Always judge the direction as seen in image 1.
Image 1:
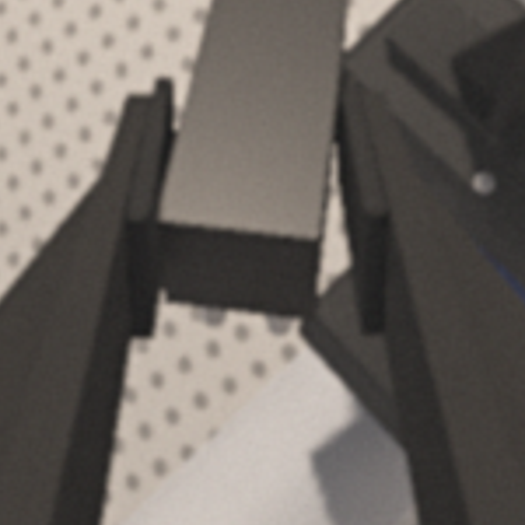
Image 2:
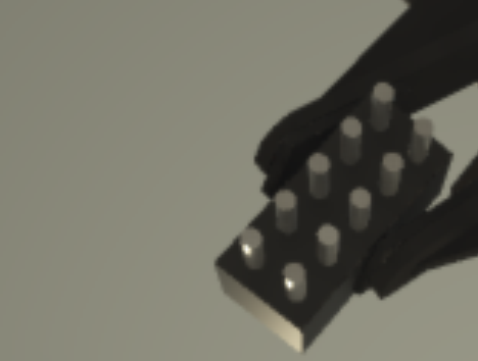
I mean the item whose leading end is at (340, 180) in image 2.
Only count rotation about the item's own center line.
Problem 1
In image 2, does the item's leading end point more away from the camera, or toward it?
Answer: toward

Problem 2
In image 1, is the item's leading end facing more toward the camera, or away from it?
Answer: away

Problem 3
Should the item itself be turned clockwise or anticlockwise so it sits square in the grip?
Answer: anticlockwise
